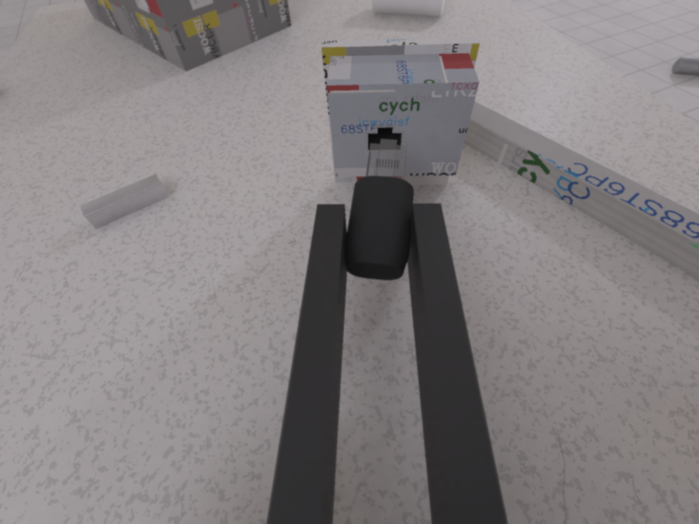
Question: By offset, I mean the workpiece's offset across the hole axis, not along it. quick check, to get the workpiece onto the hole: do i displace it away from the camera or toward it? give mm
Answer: away from the camera, 4.3 mm
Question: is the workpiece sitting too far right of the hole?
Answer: yes
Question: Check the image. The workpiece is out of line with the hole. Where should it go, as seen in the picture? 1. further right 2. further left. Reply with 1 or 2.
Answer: 2
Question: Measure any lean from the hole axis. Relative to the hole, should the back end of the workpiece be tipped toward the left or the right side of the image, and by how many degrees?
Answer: Toward the right side, 7.1 degrees
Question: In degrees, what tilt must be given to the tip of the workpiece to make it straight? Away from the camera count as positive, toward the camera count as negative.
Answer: +10.9°
